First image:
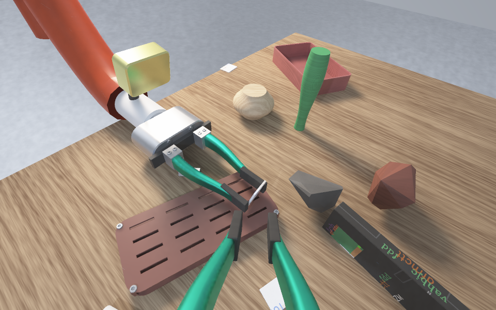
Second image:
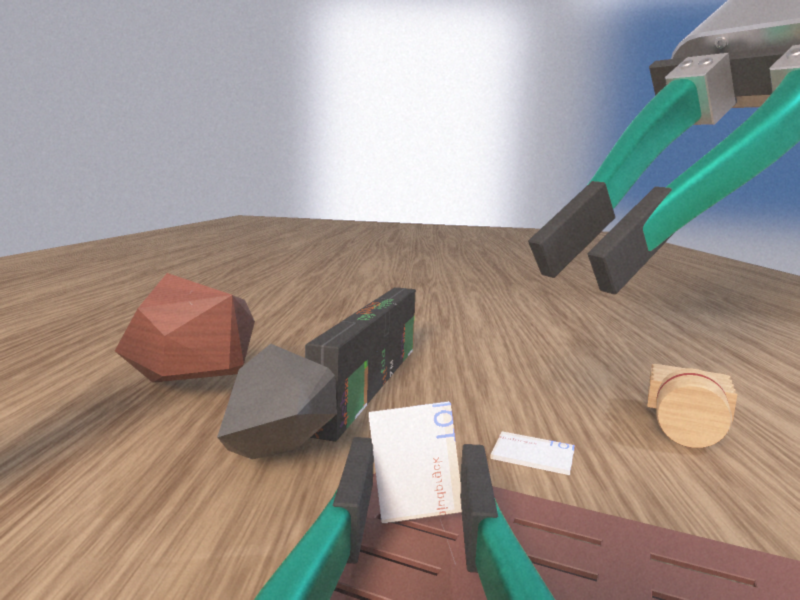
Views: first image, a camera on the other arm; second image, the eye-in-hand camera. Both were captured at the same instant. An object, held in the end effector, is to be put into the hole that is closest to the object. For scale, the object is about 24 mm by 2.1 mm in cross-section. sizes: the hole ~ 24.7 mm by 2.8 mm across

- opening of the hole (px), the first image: x=250, y=201
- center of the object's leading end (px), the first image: x=250, y=202
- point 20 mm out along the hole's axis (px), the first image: x=251, y=191
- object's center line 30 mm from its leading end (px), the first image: x=259, y=188
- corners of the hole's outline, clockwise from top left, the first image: x=240, y=204, x=258, y=195, x=259, y=197, x=241, y=206
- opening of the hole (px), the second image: x=415, y=525
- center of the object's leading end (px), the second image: x=422, y=516
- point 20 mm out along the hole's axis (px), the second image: x=419, y=462
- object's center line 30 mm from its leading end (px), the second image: x=410, y=414
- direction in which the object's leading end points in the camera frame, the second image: [0.12, 0.99, -0.02]
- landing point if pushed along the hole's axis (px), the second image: x=422, y=523
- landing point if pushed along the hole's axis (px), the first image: x=250, y=203
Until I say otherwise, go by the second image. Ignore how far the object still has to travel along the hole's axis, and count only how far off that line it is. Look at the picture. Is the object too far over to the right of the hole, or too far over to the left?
right
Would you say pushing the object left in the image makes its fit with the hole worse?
No
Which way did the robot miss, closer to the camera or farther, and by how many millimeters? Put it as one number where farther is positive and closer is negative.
+1.7 mm
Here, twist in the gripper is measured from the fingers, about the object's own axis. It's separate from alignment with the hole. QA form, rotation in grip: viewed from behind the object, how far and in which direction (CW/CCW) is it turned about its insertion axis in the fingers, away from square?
6° CCW
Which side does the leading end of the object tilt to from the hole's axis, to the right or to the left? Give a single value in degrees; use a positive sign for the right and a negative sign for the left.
10
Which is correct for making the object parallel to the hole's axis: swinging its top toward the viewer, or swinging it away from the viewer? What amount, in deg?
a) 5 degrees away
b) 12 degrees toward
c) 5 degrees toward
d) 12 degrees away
b
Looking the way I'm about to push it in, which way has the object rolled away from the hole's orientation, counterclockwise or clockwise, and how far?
Counterclockwise, 26°.
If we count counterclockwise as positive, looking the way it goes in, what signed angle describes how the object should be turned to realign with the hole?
-26°
